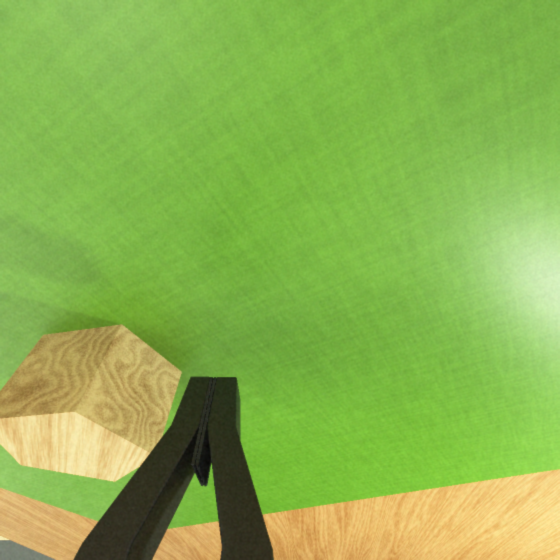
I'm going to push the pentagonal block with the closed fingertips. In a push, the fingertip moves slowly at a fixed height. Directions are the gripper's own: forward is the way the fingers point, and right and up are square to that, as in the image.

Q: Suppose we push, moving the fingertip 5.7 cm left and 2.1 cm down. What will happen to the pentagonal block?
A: It slides, and turns counterclockwise by about 15° (seen from above).

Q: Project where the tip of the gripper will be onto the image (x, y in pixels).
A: [85, 415]

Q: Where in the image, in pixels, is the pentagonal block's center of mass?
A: [94, 403]

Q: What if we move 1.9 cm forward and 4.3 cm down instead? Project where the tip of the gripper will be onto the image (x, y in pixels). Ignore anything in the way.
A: [235, 403]
